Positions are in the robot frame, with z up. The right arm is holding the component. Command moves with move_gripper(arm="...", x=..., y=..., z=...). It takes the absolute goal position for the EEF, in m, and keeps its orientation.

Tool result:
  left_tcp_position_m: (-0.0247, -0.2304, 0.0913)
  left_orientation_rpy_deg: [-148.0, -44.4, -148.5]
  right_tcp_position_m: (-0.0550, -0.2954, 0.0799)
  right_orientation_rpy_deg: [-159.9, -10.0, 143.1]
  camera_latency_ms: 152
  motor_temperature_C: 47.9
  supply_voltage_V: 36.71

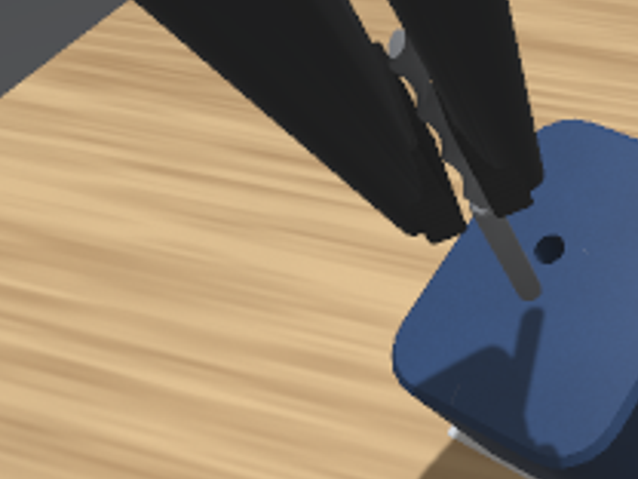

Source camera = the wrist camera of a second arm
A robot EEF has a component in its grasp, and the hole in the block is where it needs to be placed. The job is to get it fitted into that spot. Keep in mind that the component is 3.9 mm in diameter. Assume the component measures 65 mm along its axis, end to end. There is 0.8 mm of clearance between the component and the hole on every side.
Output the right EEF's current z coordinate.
0.0799 m
